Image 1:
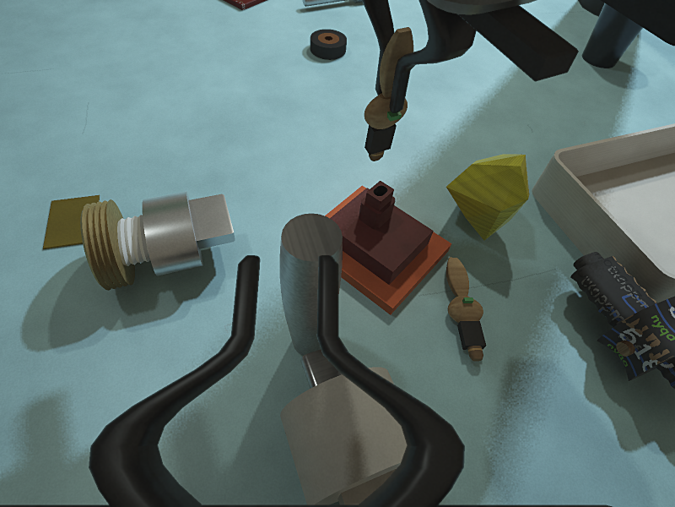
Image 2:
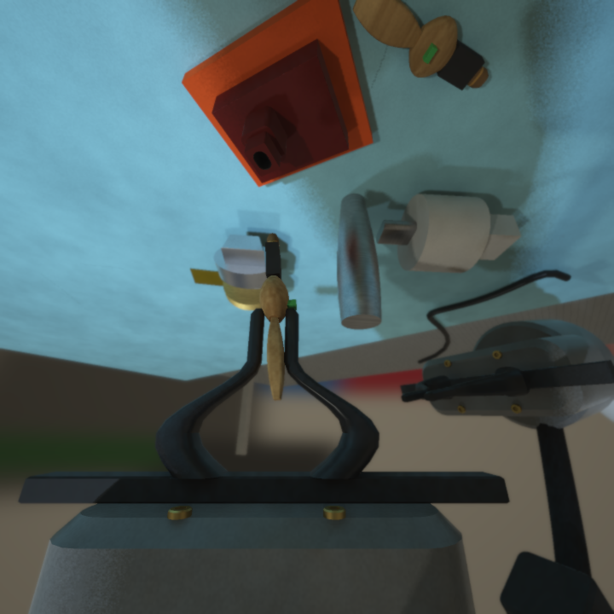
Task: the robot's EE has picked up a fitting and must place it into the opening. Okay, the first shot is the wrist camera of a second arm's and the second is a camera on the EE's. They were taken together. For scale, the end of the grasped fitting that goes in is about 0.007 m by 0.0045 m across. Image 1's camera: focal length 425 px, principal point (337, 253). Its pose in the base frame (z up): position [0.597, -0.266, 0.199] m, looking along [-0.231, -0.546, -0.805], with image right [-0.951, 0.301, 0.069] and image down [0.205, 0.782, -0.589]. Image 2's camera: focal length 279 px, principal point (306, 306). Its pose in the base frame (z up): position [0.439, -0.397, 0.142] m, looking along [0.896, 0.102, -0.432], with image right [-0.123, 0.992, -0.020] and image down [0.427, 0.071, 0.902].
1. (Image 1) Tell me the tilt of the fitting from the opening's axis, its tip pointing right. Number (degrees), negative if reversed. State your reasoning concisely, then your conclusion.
Tip at (375, 158)
50 mm back along its center line: (397, 59)
If it were straight, that would be at (394, 51)
The difference has a component of 4.2 px right
At about 2.8 px/mm, that's 4.2 / 2.8 = 1.5 mm
Its tail end leans asin(1.5 / 50) = 2° that way, so its tip points left
=> -2
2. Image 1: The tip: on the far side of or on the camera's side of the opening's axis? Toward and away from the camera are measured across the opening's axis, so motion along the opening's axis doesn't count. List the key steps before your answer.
Image 1: tip at (375, 158), opening at (380, 190)
Image 2: tip at (273, 237), opening at (262, 160)
Let g be the gap along the axis, d the offset away from image 1's camera, and s the offset to the right in image 1
s ≈ -5.6 mm
In image 1 it looks 13.8 mm out along the axis: 0.71 g + 0.7 d + 0.01 s = 13.8
In image 2 it looks 7.8 mm across the axis (right is positive): -0.93 d + 0.36 s = 7.8
Solving: g = 29.9 mm, d = -10.6 mm
=> Camera's side
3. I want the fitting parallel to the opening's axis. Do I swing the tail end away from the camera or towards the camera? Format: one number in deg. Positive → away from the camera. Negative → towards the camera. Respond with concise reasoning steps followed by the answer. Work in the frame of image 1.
If it were straight, the fitting would be seen about 50° from end-on
It's seen about 44° from end-on
Its tail end leans 50 - 44 = 6° towards the camera, so its tip points away from the camera
=> 6
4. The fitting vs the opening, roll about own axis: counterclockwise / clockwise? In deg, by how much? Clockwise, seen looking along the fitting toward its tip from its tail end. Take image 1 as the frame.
Clockwise, 24°
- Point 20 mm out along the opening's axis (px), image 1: (386, 161)
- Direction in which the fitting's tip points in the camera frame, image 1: [-0.08, 0.51, 0.86]
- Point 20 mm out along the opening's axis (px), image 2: (257, 197)
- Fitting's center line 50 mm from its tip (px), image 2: (276, 363)
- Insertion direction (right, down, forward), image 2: [0.02, -0.90, 0.43]
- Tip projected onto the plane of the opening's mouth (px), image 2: (278, 183)
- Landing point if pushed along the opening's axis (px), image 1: (367, 203)
